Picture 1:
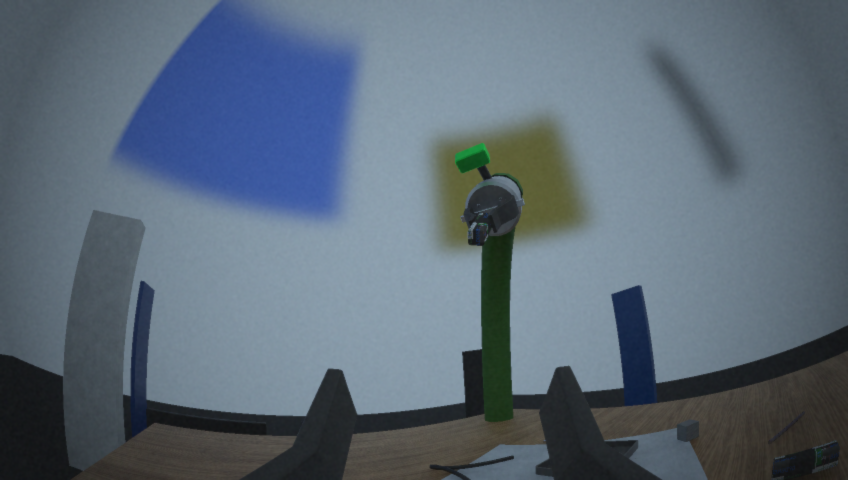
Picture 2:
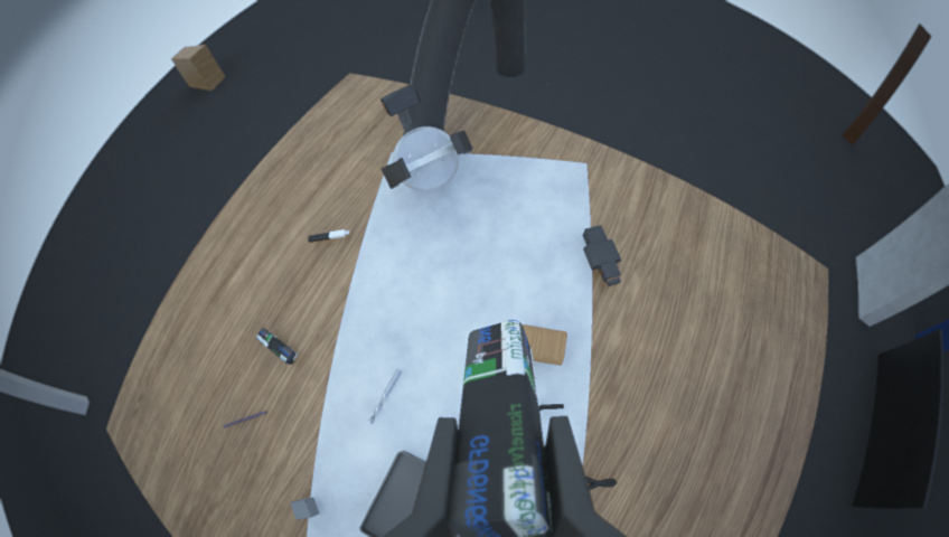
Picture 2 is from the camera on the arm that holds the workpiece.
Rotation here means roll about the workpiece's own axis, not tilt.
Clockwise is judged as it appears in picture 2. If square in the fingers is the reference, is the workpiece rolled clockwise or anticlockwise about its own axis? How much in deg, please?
18° anticlockwise

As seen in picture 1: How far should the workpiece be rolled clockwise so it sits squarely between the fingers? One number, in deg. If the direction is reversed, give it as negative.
-18

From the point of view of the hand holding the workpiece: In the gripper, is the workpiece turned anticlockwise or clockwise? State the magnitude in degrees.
18° anticlockwise

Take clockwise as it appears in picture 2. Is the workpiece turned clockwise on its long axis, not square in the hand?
No
